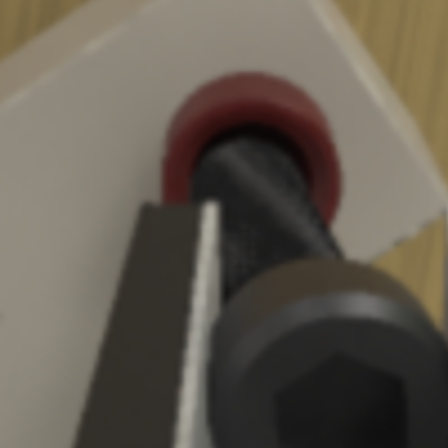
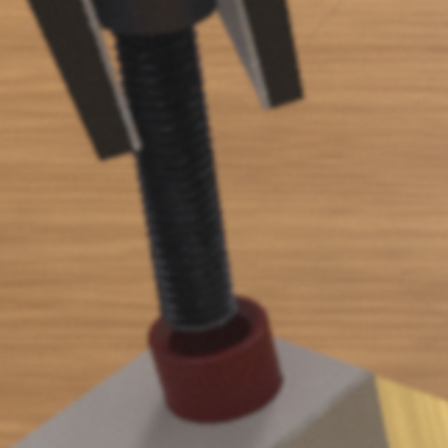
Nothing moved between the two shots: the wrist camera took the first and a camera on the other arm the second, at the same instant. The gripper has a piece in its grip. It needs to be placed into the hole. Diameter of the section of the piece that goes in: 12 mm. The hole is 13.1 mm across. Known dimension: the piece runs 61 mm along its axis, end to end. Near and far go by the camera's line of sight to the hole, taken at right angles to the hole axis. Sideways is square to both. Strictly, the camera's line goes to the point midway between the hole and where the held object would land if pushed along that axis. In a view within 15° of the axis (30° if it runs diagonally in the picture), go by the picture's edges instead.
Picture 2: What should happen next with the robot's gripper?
Tilt the piece's rear end 5° to the left, pivoting on its tip. Move the piece 0.8 mm to the right. Then slide it straight in.
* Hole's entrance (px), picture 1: (251, 185)
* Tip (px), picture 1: (244, 194)
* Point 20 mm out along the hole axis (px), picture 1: (256, 242)
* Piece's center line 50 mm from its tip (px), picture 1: (318, 367)
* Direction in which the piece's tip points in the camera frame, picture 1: [-0.16, -0.16, 0.97]
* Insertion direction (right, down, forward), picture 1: [-0.07, -0.16, 0.98]
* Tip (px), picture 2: (198, 313)
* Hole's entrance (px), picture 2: (207, 325)
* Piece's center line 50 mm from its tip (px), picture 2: (152, 16)
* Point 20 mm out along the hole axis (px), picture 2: (178, 218)
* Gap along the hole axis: 2.8 mm
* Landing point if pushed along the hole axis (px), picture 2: (202, 327)
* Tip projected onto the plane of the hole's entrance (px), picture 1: (244, 187)
